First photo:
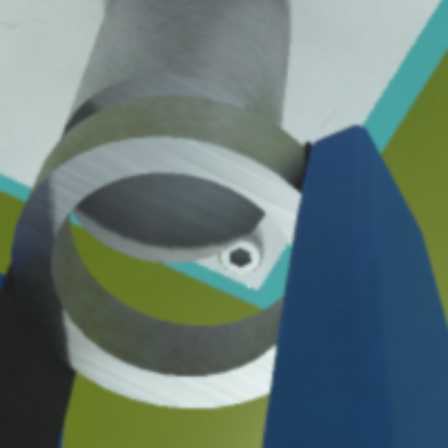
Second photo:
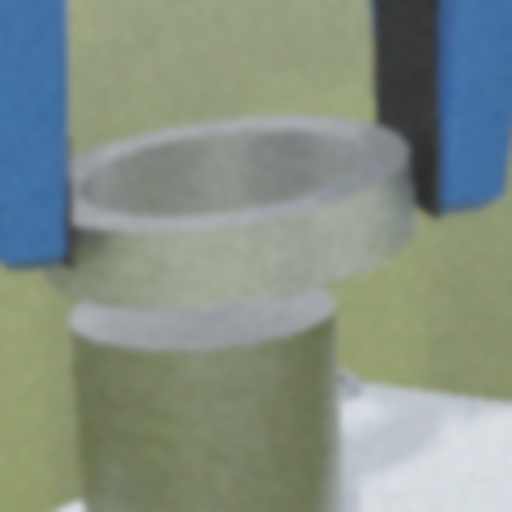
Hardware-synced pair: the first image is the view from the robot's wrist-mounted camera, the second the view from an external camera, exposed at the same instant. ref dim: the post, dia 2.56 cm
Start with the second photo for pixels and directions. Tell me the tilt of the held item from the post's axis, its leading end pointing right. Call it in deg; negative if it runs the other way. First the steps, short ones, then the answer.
Leading end at [229, 248]
10 mm back along its center line: [216, 147]
If it were straight, that would be at [223, 146]
The difference has a component of 7.0 px left
At about 10.65 px/mm, that's 7.0 / 10.65 = 0.7 mm
Its back end leans asin(0.7 / 10) = 4° that way, so its leading end points right
=> 4
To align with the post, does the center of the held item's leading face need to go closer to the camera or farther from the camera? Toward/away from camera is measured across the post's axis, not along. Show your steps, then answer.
The second photo: leading end at [229, 248], post at [202, 310]
The first photo: leading end at [188, 229], post at [166, 170]
Let g be the gap along the axis, d the offset away from the second photo's camera, and s the offset to the right in the second photo
s ≈ 3.0 mm
In the second photo it looks 5.6 mm out along the axis: 0.96 g + 0.28 d = 5.6
In the first photo it looks 5.6 mm out along the axis: 0.59 g - 0.76 d - 0.26 s = 5.6
Solving: g = 6.8 mm, d = -3.2 mm
=> farther
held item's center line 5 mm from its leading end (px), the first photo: [179, 260]
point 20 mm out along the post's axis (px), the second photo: [190, 107]
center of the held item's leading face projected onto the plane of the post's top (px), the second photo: [233, 317]
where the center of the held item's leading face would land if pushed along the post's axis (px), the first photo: [195, 191]
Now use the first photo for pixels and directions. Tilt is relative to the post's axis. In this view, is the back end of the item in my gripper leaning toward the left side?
Yes
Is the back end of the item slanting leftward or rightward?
It slants leftward.
